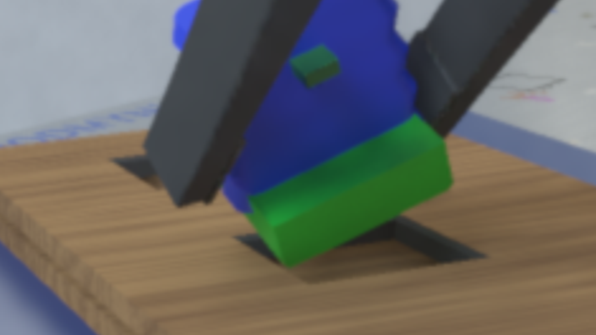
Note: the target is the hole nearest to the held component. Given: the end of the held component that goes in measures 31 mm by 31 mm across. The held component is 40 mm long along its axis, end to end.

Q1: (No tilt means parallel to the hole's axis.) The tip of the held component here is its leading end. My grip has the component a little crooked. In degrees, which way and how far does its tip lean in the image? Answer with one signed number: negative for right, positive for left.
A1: -12°

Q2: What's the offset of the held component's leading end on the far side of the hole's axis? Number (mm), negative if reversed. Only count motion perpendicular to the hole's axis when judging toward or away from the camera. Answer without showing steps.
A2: -4

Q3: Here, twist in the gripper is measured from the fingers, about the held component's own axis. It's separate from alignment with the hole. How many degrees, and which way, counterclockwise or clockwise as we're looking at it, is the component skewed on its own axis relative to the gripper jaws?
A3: 12 degrees clockwise

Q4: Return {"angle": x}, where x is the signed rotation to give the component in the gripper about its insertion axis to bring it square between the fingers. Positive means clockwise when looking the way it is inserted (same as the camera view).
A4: {"angle": -12}

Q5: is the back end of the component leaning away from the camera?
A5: no

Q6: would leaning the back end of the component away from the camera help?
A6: yes
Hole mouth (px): [356, 246]
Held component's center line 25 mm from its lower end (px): [297, 65]
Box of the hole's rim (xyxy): [237, 214, 483, 282]
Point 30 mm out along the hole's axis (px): [357, 73]
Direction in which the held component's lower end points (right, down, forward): [0.31, 0.69, 0.66]
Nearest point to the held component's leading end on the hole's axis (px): [356, 181]
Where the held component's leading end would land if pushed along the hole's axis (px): [331, 253]
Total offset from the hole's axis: 6 mm
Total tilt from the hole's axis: 26°
